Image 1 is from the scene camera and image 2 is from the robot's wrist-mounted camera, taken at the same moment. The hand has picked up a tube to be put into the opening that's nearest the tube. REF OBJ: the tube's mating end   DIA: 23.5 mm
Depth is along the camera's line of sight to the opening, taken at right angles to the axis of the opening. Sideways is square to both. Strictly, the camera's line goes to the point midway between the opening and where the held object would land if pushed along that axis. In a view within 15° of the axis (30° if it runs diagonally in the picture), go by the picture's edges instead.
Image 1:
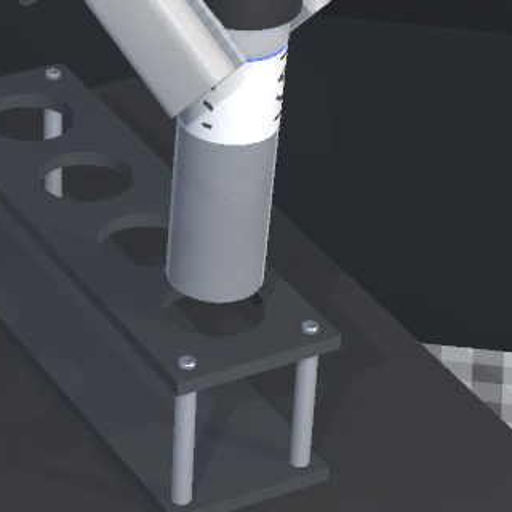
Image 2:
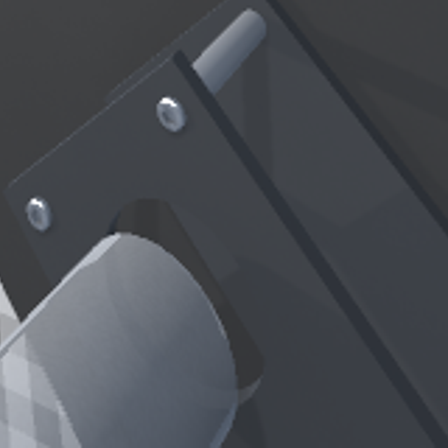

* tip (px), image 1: (214, 277)
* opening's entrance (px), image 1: (214, 307)
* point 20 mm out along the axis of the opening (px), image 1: (217, 237)
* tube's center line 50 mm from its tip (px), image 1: (230, 95)
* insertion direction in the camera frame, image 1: [-0.06, 0.79, 0.61]
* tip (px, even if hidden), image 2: (157, 332)
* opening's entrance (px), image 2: (179, 299)
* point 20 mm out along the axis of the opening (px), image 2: (122, 385)
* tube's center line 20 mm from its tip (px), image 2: (89, 423)
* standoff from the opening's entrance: 9 mm
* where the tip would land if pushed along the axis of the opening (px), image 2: (181, 296)
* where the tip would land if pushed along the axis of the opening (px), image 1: (212, 308)
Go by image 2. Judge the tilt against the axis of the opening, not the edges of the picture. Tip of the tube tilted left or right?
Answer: Right
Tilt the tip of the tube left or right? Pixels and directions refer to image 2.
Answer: Left
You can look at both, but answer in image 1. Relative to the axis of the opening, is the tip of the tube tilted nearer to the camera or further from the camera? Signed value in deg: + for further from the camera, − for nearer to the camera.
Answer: 1
